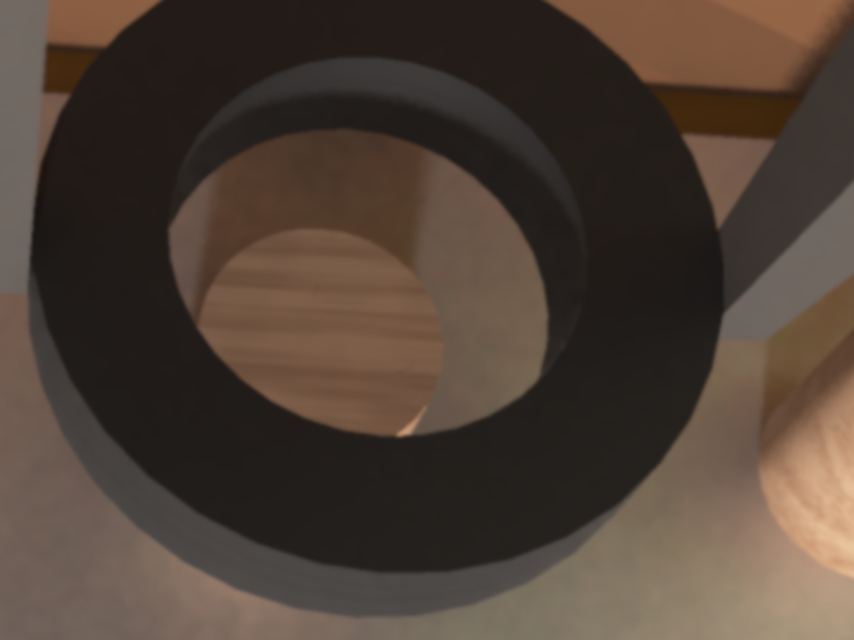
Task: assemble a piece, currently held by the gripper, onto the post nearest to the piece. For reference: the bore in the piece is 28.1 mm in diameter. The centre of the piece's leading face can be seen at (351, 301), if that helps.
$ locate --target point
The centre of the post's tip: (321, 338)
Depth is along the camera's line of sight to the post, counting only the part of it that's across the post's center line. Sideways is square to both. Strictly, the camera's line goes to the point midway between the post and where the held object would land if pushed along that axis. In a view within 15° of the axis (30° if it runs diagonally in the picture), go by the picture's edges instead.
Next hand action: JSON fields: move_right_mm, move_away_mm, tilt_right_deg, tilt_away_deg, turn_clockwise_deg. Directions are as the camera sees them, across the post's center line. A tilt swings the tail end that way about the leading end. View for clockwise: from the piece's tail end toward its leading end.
{"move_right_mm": -1.0, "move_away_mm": -0.4, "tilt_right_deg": 0, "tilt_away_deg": 0, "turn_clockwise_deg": 0}
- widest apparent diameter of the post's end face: 247 px
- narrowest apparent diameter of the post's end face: 220 px
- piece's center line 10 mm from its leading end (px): (377, 240)
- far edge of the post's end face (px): (362, 238)
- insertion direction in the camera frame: [-0.04, 0.42, 0.91]
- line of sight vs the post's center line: 25 degrees
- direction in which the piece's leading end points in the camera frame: [-0.04, 0.42, 0.91]
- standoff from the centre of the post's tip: 0.007 m
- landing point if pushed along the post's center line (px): (335, 339)
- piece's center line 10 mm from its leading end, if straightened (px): (377, 240)
